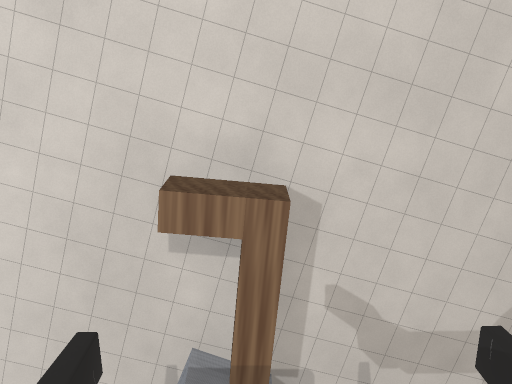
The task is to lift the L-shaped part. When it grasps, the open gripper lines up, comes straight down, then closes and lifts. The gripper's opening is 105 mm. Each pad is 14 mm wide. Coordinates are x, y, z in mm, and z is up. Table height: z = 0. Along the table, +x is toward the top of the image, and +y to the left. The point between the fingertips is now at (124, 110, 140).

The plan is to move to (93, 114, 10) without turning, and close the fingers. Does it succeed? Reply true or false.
true
